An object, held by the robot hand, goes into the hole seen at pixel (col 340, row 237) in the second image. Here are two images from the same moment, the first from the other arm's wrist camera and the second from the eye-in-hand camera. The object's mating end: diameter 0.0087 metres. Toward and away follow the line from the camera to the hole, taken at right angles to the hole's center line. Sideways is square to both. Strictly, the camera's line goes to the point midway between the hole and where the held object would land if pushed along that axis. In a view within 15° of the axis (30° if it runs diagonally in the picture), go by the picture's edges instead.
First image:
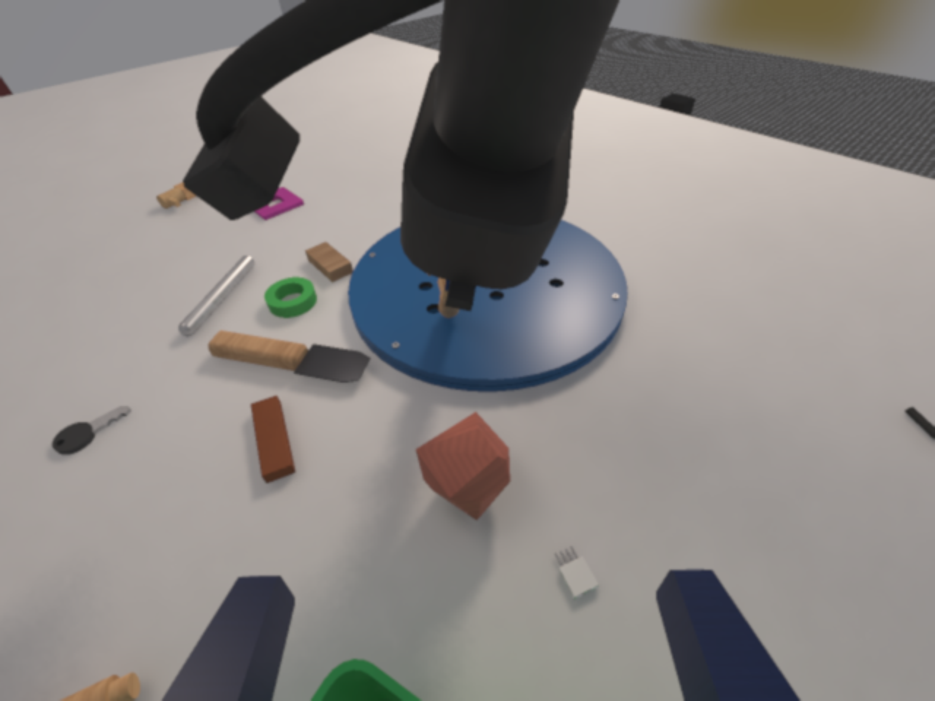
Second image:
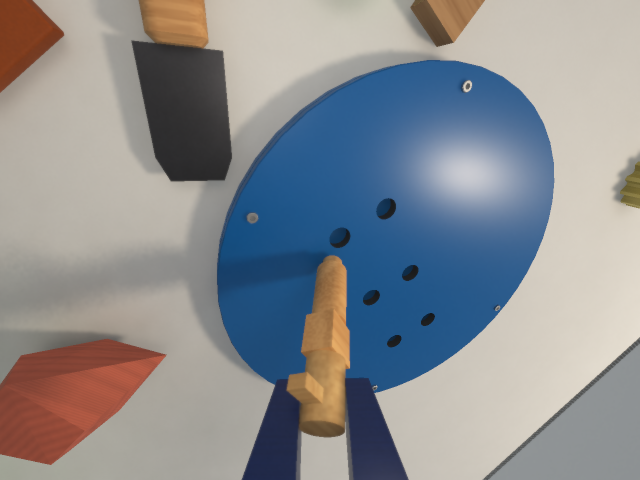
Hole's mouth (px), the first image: [433, 308]
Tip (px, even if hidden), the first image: [448, 312]
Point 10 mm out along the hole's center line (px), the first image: [432, 296]
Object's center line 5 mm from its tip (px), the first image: [448, 308]
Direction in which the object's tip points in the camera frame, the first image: [-0.11, 0.33, 0.94]
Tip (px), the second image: [332, 262]
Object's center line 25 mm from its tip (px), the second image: [329, 307]
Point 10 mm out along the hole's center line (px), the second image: [349, 248]
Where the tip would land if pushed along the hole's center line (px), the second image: [330, 259]
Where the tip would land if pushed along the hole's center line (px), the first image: [448, 314]
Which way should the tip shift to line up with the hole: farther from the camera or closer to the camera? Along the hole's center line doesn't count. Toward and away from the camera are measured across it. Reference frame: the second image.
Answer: Closer
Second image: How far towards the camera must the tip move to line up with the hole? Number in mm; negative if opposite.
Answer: 6.3
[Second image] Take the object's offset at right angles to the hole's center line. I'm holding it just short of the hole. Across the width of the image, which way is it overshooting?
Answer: To the left.
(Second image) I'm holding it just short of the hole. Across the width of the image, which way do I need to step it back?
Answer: To the right.
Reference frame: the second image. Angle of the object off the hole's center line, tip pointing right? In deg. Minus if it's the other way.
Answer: 25
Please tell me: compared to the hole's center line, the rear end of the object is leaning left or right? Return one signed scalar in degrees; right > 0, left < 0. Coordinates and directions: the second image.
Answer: -25
